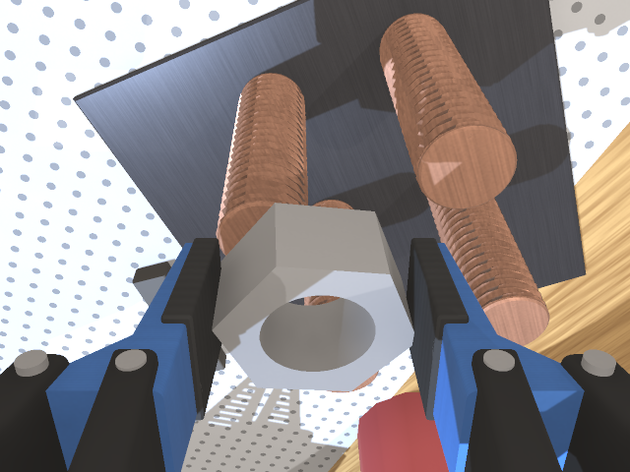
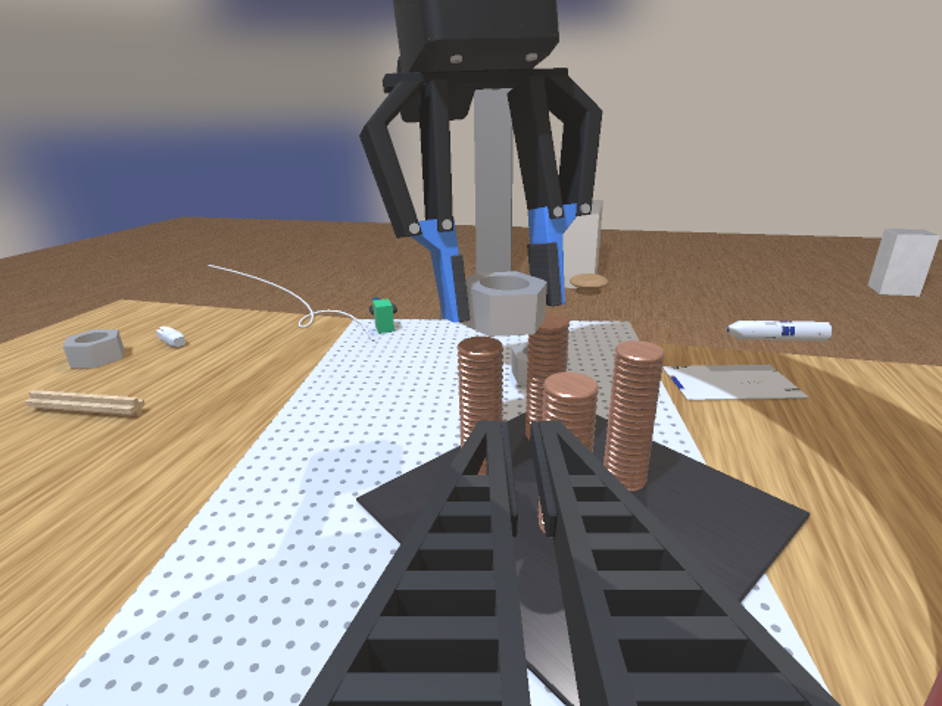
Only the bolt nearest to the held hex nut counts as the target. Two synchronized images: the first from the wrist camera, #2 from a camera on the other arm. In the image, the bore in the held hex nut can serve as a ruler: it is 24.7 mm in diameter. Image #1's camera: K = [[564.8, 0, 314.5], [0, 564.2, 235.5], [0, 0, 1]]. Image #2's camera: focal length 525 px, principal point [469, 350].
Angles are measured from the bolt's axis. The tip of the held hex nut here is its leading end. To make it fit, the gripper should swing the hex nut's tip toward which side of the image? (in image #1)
Right

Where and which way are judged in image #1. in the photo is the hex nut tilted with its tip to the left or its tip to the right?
left

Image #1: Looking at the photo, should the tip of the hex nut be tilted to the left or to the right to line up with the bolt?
To the right.

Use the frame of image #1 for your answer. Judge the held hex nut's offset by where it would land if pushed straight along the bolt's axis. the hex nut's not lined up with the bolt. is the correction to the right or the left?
to the left
